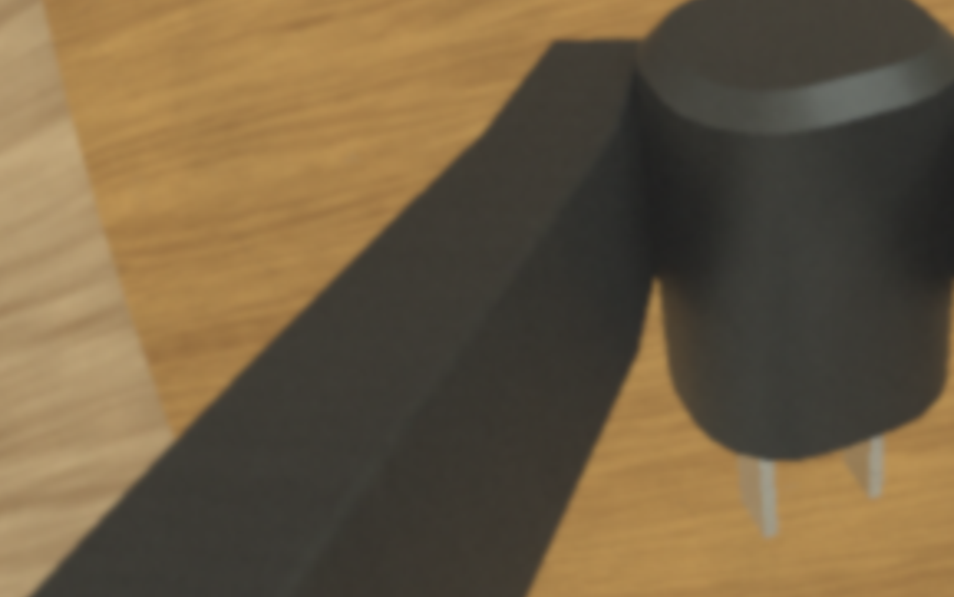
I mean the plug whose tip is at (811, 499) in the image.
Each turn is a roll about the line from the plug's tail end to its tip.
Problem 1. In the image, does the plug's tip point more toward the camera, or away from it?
Away
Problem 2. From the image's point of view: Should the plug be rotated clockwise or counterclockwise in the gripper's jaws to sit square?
Clockwise
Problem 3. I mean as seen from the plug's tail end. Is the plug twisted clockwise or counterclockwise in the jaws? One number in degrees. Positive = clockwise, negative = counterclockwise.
-27
